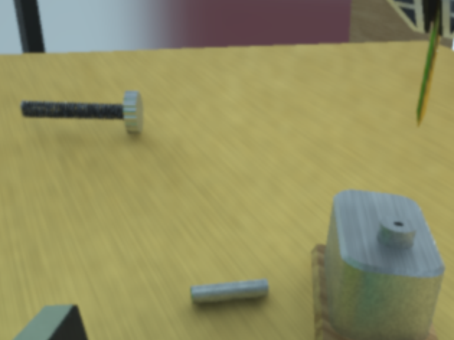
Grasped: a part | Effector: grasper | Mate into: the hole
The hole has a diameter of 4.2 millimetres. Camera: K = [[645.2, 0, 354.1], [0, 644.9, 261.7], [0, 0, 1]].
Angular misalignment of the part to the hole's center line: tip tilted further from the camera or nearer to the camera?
nearer
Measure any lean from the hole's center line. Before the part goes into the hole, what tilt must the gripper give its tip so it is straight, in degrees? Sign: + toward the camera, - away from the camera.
-7°
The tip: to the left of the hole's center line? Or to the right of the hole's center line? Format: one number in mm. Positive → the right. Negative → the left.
0
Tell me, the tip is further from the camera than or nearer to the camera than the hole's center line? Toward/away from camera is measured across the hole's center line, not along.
nearer
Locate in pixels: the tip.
(418, 127)
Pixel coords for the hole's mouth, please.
(398, 224)
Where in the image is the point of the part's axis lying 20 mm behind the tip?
(428, 69)
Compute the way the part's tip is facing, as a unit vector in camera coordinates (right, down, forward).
[-0.15, 0.92, 0.36]
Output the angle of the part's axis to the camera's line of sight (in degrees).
82 deg
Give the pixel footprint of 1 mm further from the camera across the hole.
1.0
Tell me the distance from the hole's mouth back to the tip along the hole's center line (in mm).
39 mm
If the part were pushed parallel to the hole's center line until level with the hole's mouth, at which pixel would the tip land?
(397, 226)
